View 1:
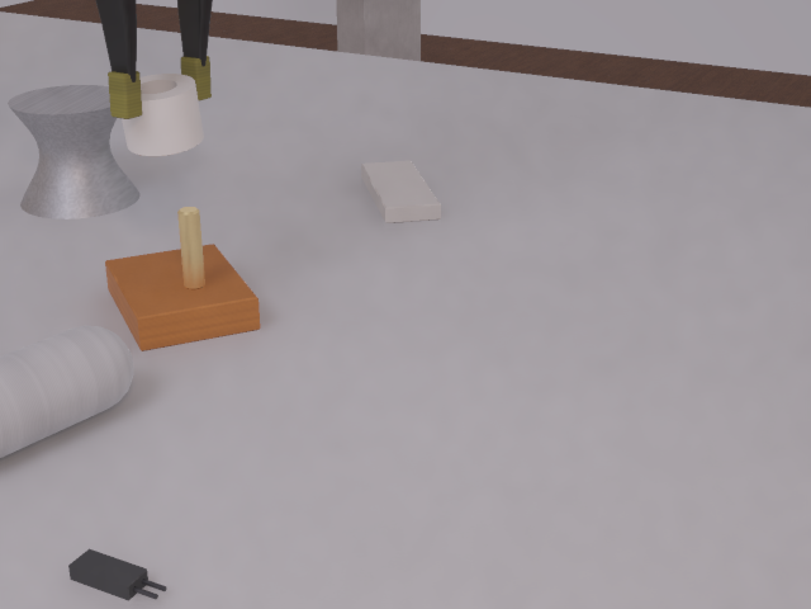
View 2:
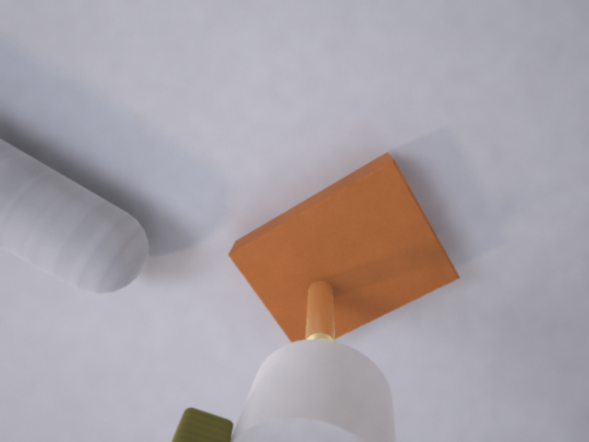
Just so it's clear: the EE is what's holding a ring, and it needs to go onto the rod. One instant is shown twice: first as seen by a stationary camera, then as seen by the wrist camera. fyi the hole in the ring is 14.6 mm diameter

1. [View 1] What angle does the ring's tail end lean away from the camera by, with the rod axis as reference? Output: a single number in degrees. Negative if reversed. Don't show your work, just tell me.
-5

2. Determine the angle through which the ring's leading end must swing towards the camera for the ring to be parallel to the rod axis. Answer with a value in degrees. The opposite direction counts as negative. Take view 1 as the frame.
5

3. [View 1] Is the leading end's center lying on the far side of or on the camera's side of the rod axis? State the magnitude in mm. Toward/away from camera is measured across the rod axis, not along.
2.4 mm to the far side

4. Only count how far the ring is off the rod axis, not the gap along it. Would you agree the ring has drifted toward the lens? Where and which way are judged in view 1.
No
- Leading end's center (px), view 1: (165,141)
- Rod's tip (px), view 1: (188,209)
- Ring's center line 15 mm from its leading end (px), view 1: (158,101)
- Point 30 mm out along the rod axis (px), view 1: (181,129)
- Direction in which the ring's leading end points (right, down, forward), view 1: [0.06, 0.86, 0.50]
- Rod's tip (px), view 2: (320,347)
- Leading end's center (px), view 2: (321,399)
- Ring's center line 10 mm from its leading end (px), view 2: (315,438)
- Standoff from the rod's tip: 25.3 mm
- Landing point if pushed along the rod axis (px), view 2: (321,326)
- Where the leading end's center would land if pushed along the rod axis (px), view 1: (171,208)
